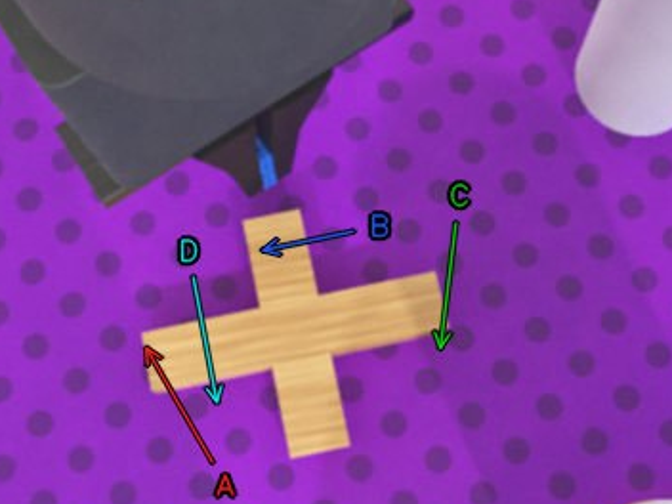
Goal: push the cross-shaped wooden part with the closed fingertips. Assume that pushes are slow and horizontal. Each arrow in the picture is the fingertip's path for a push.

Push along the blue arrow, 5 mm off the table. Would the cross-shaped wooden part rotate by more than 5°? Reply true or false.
true
